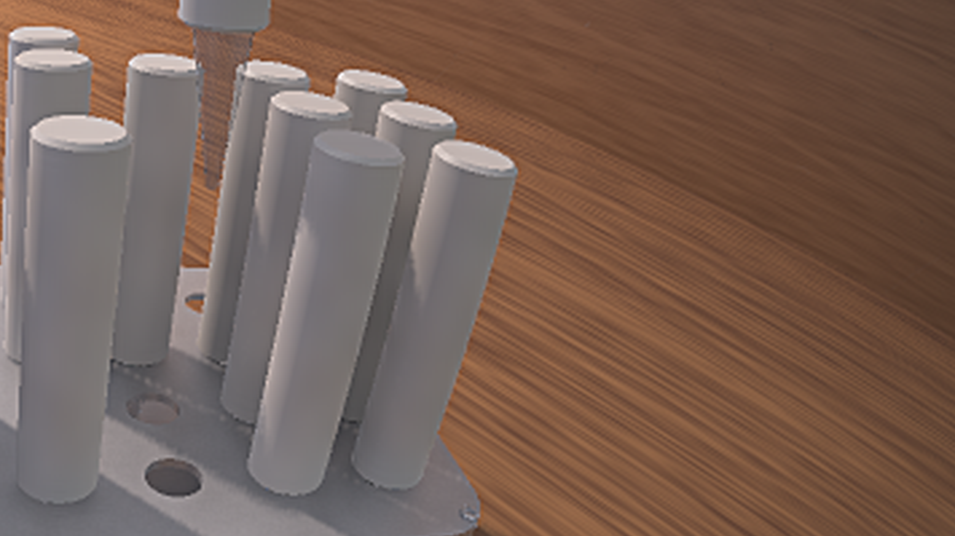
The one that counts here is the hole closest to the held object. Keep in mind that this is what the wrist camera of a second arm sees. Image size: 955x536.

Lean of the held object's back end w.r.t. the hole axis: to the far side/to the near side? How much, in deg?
near side, 1.7 degrees
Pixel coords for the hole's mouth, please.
(152, 408)
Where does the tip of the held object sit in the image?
(211, 187)
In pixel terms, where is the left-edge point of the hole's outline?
(126, 404)
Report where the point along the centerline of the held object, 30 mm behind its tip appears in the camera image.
(222, 36)
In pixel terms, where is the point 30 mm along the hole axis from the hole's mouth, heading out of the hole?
(169, 290)
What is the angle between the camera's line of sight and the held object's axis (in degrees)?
67.5 degrees
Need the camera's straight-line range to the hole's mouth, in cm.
20.3 cm
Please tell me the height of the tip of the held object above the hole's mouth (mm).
54 mm
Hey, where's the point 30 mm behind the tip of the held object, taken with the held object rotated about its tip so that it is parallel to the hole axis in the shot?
(230, 36)
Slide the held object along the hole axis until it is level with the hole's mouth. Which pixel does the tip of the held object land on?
(177, 415)
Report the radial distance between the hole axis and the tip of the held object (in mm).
6 mm
